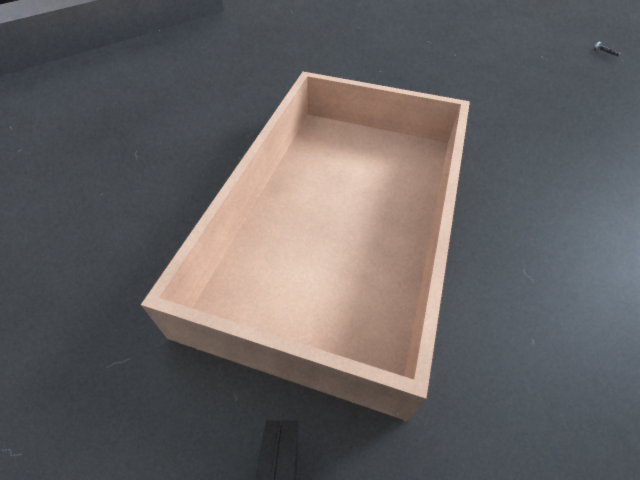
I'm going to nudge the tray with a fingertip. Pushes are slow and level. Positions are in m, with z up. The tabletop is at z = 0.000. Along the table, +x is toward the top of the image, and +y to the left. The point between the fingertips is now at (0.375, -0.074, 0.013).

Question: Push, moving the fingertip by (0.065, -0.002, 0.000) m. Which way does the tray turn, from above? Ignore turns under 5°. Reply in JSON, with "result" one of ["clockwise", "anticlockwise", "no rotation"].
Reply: {"result": "clockwise"}
